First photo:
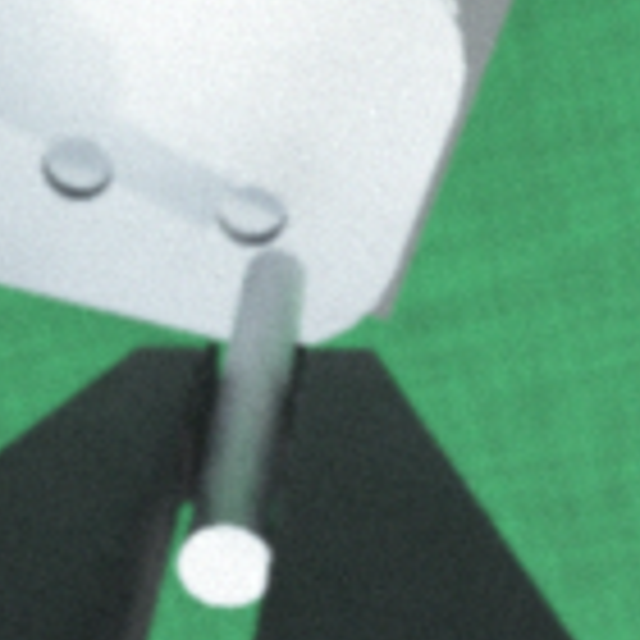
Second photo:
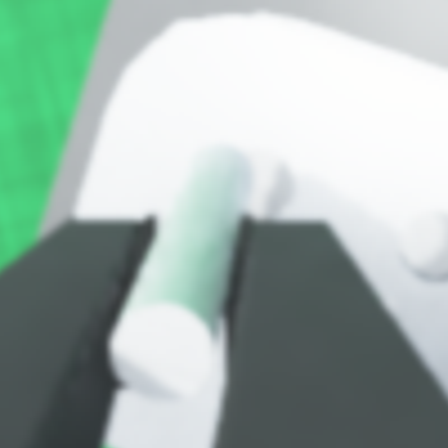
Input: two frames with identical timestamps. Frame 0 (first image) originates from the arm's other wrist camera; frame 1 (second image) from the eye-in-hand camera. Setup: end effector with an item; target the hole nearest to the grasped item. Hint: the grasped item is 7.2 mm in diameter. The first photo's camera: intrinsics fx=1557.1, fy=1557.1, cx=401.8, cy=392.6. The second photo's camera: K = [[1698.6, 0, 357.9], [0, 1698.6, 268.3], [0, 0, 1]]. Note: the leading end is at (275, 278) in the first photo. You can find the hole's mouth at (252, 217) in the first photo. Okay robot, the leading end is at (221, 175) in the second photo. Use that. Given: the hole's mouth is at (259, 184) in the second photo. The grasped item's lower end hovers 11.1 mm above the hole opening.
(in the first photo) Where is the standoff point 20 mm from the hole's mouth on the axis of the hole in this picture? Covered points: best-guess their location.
(249, 303)

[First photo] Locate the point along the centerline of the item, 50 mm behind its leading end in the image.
(235, 510)

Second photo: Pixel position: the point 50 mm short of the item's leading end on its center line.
(174, 317)

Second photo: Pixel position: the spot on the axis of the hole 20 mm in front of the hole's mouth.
(236, 205)

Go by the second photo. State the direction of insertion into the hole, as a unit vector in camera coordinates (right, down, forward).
[0.05, -0.15, 0.99]

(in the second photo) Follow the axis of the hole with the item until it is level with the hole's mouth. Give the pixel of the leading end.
(234, 165)

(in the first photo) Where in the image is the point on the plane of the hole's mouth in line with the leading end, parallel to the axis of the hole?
(276, 231)

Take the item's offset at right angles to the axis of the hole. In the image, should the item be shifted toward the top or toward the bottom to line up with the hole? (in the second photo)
Toward the bottom

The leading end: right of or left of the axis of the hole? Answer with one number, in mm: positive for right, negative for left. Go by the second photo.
-2.7

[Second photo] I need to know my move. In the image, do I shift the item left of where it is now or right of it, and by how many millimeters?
Right of it, 2.7 mm

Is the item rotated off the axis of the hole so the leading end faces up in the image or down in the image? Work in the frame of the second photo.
up

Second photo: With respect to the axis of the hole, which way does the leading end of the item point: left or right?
left

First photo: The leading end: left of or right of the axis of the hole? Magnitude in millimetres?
right, 2.8 mm
